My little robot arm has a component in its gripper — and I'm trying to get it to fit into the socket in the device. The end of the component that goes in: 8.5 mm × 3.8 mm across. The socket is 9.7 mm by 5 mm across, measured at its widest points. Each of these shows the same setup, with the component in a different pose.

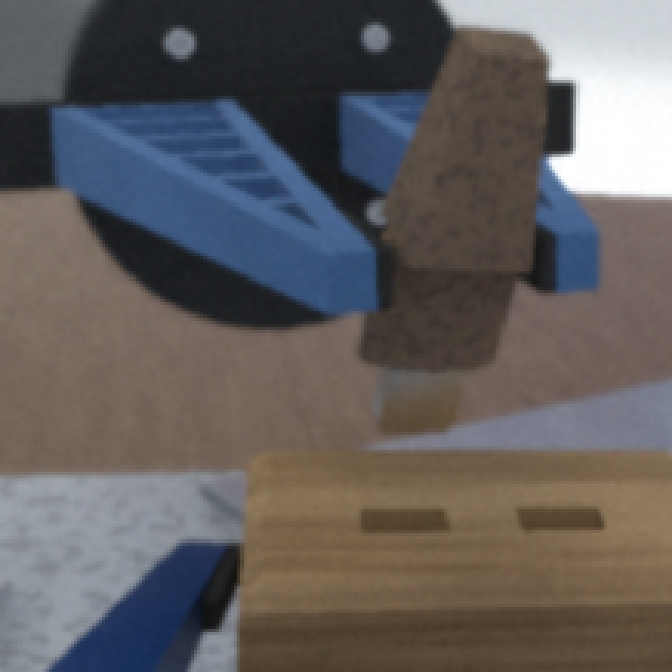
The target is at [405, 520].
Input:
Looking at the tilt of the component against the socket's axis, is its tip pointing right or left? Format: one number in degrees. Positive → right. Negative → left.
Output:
-8
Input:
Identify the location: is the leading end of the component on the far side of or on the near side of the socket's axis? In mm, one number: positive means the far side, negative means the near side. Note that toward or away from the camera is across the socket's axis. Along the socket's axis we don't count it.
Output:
2.4
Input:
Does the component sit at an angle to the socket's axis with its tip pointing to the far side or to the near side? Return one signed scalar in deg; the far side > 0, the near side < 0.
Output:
10
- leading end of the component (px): [410, 423]
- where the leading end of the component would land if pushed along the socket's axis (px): [404, 509]
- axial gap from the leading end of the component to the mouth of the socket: 10.7 mm

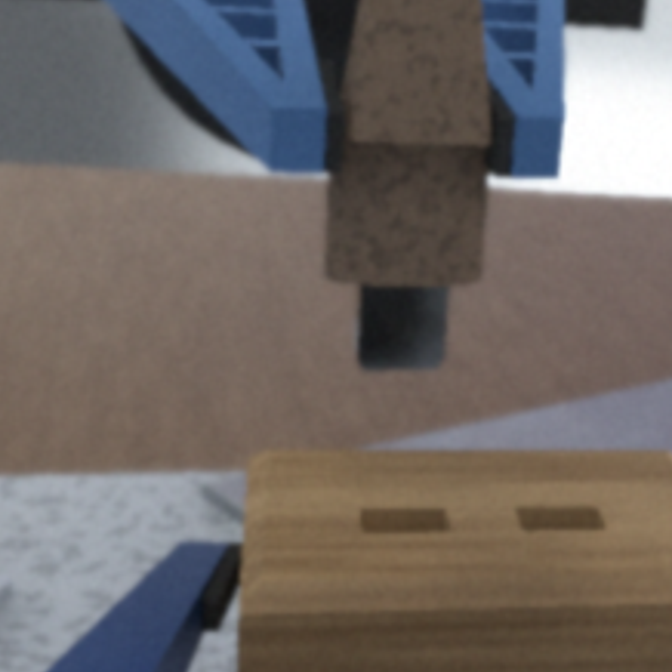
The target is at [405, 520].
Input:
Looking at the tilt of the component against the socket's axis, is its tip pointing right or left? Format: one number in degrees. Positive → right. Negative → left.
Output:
0
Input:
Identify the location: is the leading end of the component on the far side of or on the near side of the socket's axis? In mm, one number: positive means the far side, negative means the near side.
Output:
-8.6
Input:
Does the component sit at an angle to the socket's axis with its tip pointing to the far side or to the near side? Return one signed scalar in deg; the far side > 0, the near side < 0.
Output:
-2
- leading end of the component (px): [398, 364]
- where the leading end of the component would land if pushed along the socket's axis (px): [384, 564]
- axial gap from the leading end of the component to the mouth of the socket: 22.7 mm

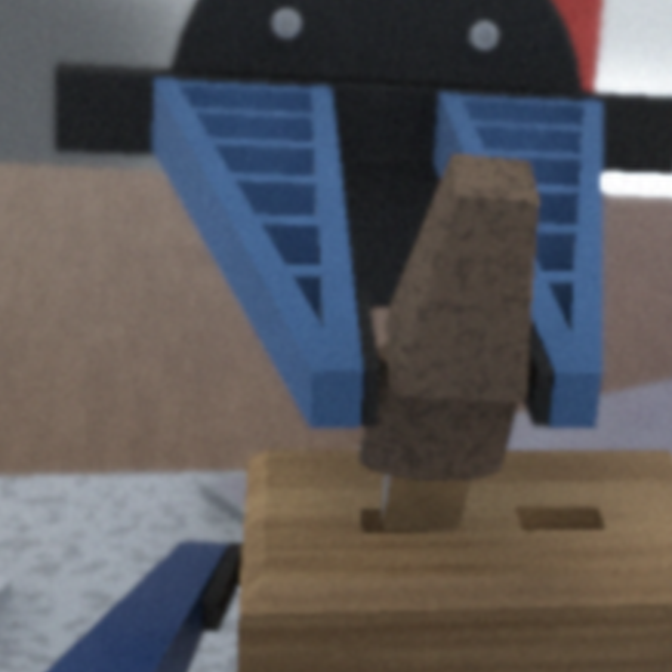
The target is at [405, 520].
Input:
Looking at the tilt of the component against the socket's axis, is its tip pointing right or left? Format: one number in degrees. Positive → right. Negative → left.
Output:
-6
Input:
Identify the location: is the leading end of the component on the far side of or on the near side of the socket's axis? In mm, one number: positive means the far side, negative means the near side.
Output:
-1.1
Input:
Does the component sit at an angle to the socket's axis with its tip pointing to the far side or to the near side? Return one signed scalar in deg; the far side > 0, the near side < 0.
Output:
16
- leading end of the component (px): [418, 519]
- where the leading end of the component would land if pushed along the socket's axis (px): [417, 526]
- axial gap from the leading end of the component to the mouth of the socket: 0.8 mm

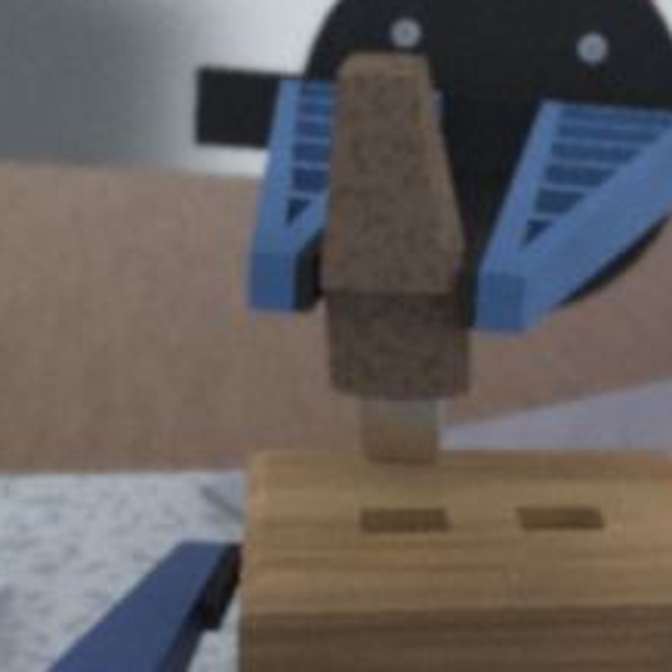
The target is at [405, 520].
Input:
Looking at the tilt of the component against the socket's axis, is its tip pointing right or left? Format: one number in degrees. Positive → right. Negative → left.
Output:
6
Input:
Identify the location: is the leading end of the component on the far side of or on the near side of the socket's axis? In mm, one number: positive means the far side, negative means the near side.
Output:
2.9
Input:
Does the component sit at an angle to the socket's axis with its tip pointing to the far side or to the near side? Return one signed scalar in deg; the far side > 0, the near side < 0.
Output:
6
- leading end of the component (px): [404, 456]
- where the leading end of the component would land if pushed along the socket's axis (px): [401, 506]
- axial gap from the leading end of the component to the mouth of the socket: 6.3 mm

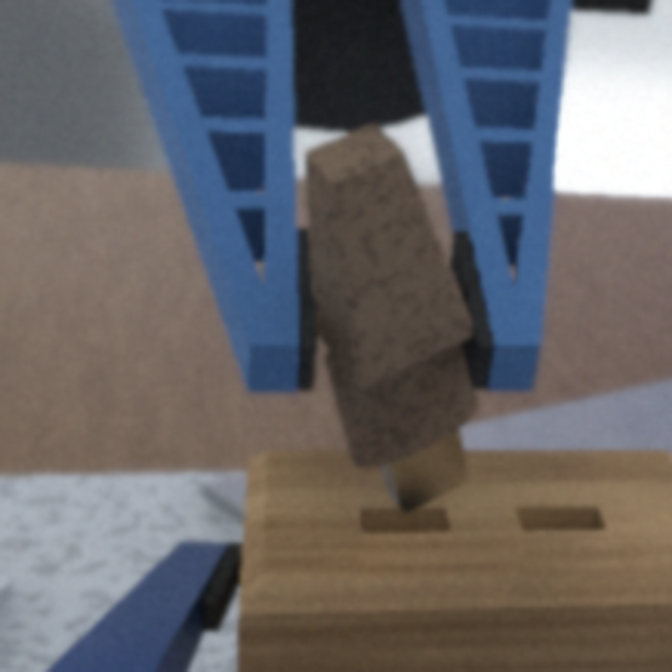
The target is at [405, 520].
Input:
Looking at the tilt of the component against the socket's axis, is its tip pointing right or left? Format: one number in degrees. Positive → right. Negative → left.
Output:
12
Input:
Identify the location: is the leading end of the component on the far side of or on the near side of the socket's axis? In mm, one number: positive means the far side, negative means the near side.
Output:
3.3
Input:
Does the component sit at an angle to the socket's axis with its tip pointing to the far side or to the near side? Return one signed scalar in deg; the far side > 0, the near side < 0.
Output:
17
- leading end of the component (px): [429, 489]
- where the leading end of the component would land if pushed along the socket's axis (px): [427, 506]
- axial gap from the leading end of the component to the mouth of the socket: 2.1 mm

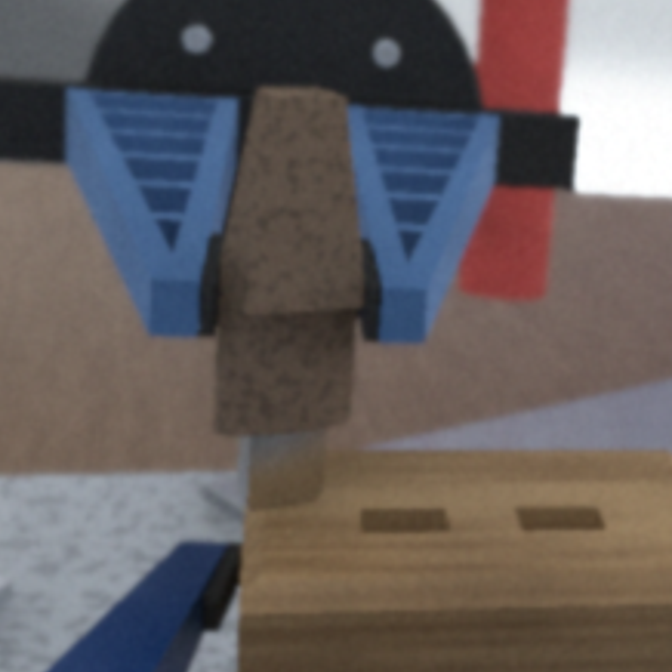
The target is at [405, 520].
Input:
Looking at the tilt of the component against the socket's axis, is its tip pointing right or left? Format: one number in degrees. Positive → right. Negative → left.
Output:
-1
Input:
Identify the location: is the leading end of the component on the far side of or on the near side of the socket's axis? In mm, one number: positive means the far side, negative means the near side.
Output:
1.8
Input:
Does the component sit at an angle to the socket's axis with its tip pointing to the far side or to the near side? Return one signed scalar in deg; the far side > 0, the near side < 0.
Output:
-5
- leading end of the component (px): [279, 500]
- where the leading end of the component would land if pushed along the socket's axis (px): [278, 508]
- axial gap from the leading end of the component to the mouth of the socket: 1.0 mm
